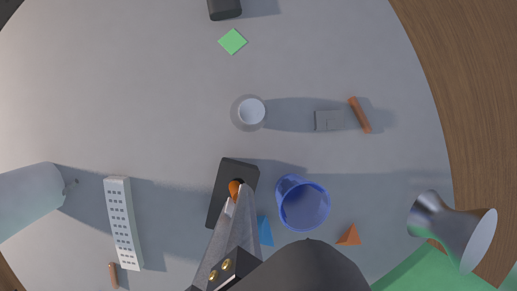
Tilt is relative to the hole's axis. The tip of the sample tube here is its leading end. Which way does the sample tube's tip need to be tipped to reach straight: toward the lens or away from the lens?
Toward the lens, by 6°.

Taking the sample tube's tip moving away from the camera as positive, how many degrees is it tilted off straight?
6°

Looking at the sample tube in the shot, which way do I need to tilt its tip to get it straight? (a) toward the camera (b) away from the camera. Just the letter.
a

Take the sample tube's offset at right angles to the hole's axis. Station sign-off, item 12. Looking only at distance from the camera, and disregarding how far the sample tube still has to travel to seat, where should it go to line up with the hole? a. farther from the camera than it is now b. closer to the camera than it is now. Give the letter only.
a

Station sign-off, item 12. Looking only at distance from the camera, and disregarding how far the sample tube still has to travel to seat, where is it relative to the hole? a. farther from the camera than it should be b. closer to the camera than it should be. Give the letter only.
b

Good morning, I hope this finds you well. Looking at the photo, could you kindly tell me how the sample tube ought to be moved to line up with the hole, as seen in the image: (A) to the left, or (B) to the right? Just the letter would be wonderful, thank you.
B

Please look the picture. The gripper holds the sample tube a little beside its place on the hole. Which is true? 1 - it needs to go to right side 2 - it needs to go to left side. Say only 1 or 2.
1

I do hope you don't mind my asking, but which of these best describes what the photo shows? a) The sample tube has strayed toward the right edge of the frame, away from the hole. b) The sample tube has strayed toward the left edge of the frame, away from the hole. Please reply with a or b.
b

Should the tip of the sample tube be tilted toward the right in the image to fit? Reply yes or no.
yes

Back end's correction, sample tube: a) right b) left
b
